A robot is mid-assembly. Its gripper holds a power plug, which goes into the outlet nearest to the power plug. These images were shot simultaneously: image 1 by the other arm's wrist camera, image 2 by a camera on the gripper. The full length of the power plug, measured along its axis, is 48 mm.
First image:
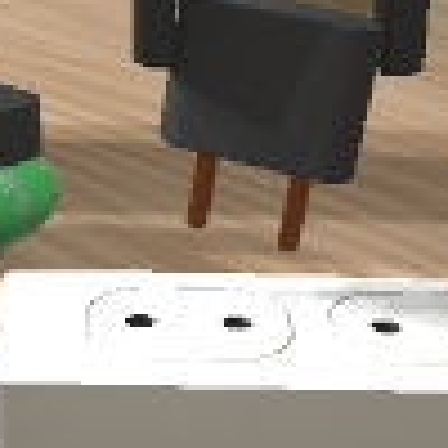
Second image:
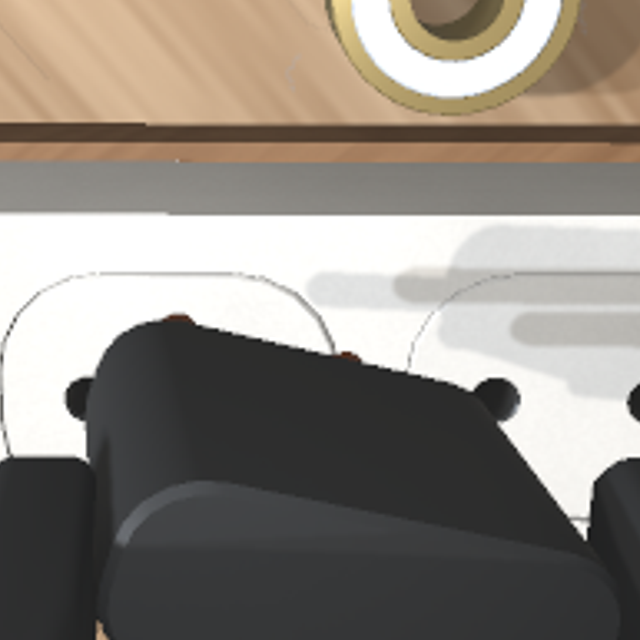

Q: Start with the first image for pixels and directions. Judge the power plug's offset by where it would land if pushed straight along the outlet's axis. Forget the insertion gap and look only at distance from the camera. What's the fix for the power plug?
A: Move it toward the camera.

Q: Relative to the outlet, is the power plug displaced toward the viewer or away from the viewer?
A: Away from the viewer

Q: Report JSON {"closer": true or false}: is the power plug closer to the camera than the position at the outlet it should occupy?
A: {"closer": false}

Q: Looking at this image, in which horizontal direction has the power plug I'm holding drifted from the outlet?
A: To the right.

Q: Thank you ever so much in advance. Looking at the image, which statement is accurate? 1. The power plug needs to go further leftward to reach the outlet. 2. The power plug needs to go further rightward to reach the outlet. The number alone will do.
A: 1

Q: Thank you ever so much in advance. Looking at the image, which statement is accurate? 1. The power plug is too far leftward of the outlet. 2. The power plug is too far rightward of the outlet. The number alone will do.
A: 2

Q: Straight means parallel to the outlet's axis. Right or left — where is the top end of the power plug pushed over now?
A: It is pushed over to the right.

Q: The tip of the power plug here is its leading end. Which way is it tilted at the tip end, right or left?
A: left

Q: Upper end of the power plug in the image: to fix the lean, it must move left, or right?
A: left

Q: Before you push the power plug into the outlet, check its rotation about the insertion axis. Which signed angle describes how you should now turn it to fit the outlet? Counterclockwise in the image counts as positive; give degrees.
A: +16°

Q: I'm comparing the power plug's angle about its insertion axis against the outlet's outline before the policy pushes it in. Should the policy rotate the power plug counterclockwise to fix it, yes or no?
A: Yes.

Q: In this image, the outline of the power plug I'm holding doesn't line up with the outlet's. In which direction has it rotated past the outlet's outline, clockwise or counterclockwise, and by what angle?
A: Clockwise, 16°.

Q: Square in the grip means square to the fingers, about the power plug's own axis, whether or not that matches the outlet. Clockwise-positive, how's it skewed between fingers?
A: +16°
